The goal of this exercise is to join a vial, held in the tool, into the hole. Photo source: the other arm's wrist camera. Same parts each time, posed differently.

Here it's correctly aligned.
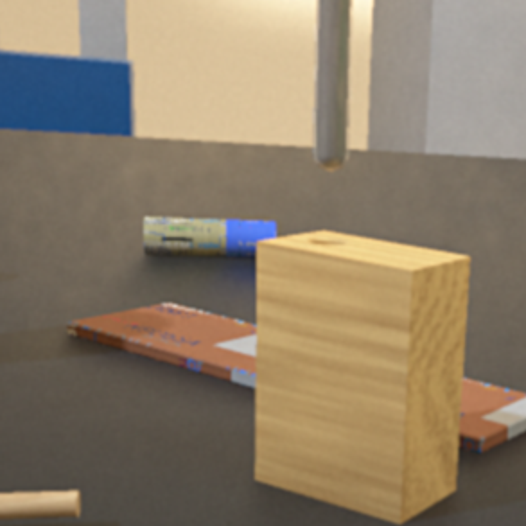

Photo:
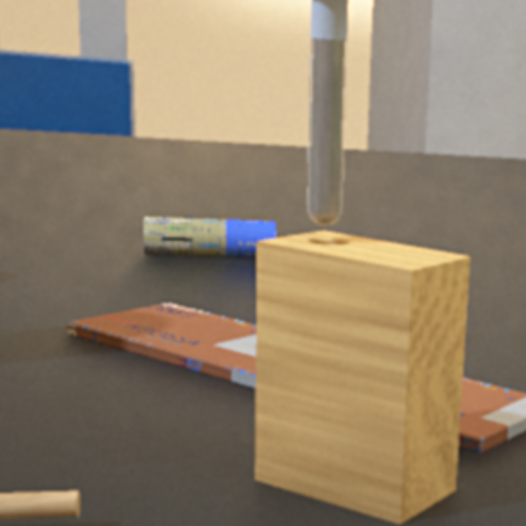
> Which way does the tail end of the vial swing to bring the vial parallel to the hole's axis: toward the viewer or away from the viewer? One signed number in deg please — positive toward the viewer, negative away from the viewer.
0

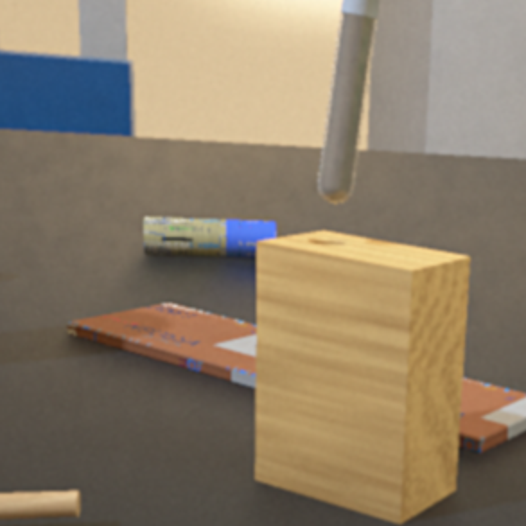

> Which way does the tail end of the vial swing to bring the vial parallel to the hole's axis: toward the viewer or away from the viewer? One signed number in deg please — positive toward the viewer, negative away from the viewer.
3

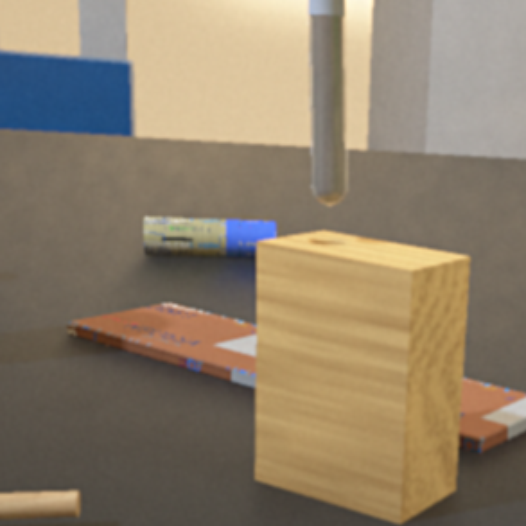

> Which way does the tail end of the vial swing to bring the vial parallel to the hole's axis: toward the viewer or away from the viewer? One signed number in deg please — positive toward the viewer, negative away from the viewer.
1
